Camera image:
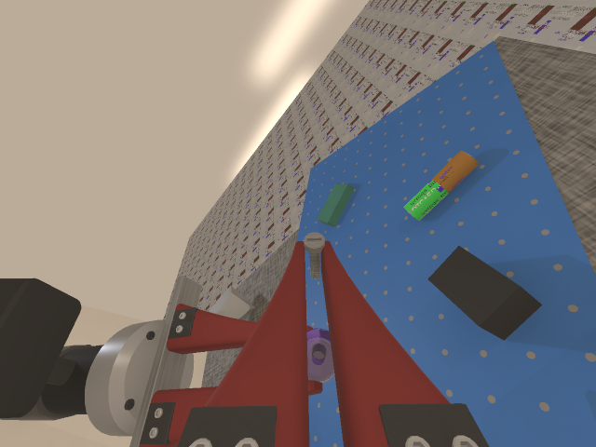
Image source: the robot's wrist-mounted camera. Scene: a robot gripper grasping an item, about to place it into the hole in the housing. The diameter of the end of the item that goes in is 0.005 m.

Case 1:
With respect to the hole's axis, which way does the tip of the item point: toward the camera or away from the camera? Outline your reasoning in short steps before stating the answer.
Tip at (315, 275)
20 mm back along its center line: (314, 251)
If it were straight, that would be at (316, 256)
The difference has a component of 5.7 px away from the camera
At about 1.91 px/mm, that's 5.7 / 1.91 = 3.0 mm
Its rear end leans asin(3.0 / 20) = 9° that way, so its tip points toward the camera
Answer: toward

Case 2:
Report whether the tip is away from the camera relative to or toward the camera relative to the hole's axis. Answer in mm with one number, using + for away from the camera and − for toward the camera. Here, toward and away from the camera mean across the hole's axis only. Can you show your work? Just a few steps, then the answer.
Tip at (315, 275), hole at (319, 351)
Gap along the axis ≈ 3.9 mm
Pushed straight in, it lands at (315, 278)
Its miss has a component of 70.9 px away from the camera
Scale that way ≈ 2.06 px/mm
Offset = 70.9 / 2.06 = 34.4 mm
Answer: 34.4

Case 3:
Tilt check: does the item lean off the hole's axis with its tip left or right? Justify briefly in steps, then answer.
Tip at (315, 275)
20 mm back along its center line: (314, 251)
If it were straight, that would be at (316, 256)
The difference has a component of 2.3 px left
At about 2.18 px/mm, that's 2.3 / 2.18 = 1.1 mm
Its rear end leans asin(1.1 / 20) = 3° that way, so its tip points right
Answer: right

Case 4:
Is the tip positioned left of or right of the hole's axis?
left
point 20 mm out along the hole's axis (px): (321, 340)
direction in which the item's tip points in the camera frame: [0.06, 0.72, 0.70]
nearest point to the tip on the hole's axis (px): (319, 349)
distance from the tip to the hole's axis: 34.8 mm
